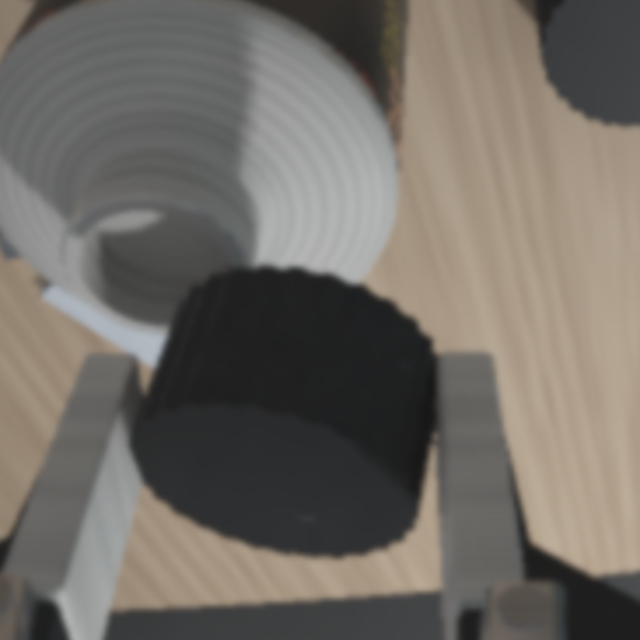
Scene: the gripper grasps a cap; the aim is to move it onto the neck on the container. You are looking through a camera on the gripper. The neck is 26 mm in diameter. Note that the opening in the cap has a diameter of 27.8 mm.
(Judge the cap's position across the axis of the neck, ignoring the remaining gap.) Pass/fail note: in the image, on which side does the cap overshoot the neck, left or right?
Right
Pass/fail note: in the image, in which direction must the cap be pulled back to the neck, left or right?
Left
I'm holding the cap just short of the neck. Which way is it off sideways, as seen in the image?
Right.
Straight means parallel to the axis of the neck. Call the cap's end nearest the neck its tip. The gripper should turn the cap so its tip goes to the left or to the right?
So the tip goes to the left.
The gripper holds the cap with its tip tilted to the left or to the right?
The tip is tilted to the right.
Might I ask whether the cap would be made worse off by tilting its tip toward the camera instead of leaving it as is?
Yes
